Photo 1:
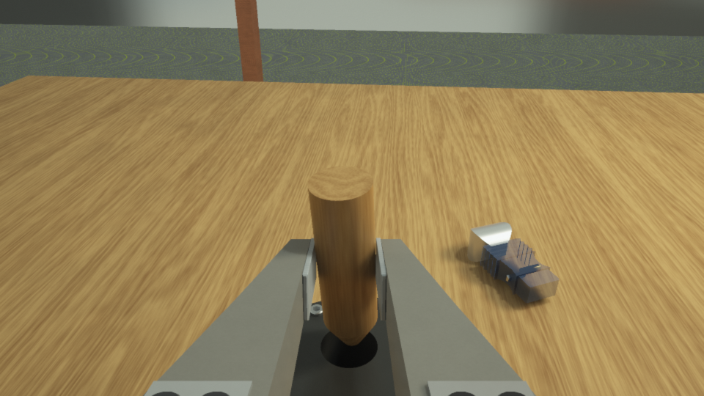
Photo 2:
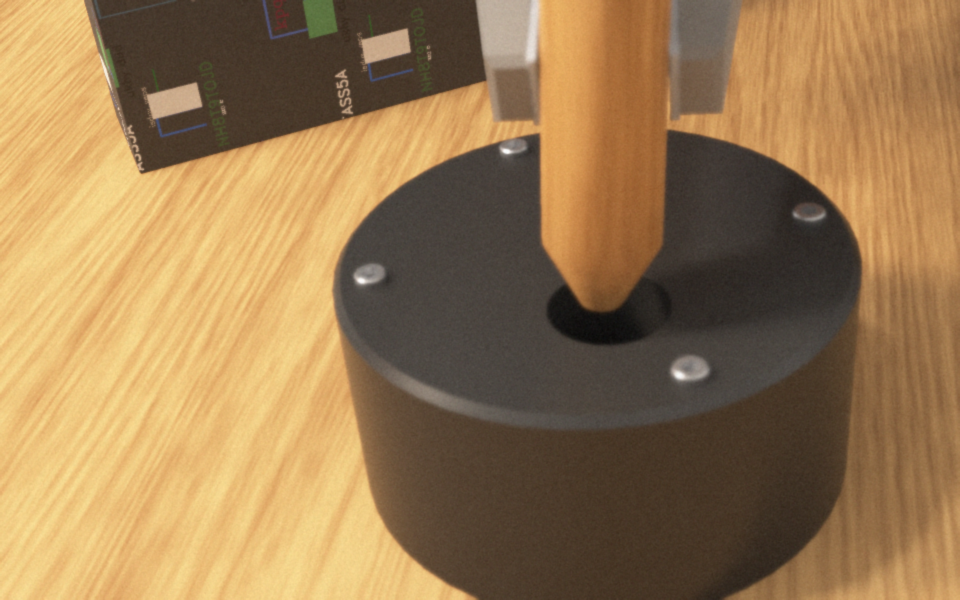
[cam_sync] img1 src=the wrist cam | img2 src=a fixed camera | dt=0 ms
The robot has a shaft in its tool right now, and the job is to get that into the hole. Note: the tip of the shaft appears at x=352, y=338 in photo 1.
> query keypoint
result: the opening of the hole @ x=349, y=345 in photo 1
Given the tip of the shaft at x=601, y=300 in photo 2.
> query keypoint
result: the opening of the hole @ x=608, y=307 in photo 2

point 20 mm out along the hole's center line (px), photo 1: x=349, y=306
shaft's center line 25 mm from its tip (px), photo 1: x=348, y=291
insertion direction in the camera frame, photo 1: [0.00, 0.88, 0.48]
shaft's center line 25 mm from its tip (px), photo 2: x=603, y=172
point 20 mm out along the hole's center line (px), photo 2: x=604, y=212
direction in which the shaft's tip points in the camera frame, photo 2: [0.04, 0.85, 0.52]
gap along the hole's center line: 2.7 mm
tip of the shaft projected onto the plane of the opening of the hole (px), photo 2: x=602, y=312
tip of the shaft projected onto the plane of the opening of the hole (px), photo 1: x=352, y=343
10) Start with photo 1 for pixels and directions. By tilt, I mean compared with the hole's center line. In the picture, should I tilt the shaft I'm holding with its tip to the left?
Yes
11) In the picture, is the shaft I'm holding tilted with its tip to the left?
No
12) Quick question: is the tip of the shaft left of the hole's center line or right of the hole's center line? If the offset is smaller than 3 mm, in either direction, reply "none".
none
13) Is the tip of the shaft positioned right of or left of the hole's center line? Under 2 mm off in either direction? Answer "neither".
neither
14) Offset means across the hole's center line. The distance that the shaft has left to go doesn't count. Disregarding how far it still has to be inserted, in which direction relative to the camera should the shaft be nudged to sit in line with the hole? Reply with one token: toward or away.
toward
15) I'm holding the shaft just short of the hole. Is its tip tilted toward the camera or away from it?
Away from the camera.
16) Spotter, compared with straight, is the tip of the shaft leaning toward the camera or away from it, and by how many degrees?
Away from the camera, 4°
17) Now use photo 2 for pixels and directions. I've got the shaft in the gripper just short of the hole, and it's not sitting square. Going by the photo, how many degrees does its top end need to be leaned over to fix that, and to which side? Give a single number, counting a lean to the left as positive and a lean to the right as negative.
3°
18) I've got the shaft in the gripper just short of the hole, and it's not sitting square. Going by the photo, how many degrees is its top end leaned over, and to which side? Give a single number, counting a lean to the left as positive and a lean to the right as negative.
-3°
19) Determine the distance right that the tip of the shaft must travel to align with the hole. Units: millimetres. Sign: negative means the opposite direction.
1.2
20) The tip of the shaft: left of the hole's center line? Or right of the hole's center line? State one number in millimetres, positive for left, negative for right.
1.2
